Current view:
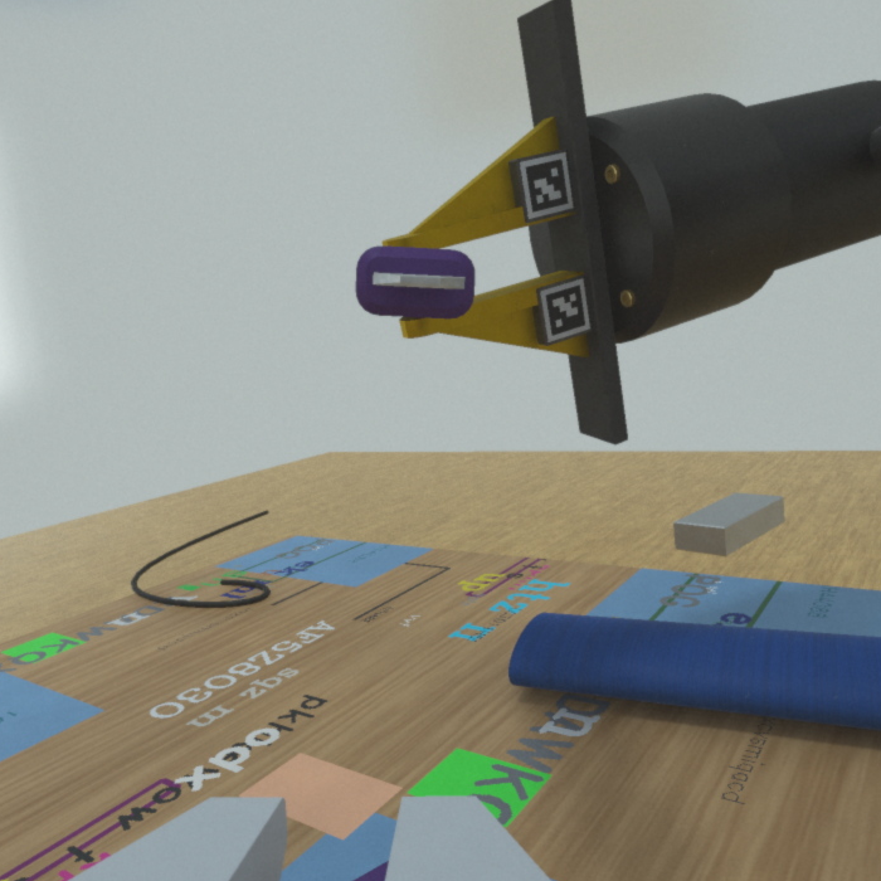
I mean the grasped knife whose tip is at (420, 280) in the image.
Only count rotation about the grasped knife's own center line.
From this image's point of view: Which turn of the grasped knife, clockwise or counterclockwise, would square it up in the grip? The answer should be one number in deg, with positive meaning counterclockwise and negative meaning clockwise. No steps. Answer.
+15

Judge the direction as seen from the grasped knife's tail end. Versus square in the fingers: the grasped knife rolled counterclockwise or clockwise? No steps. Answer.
Counterclockwise

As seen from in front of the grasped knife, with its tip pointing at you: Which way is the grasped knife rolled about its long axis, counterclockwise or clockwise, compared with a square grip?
Clockwise
